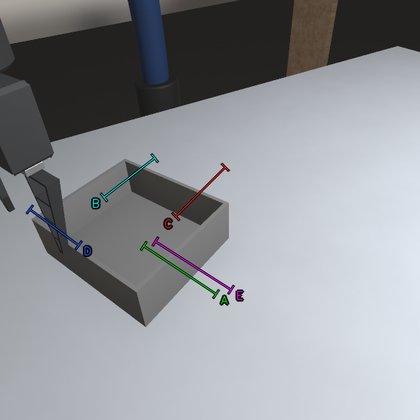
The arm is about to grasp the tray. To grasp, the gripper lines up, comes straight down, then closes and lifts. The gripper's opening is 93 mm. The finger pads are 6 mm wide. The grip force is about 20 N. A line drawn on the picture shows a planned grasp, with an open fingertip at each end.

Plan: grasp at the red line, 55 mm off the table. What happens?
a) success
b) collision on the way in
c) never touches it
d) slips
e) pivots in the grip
c
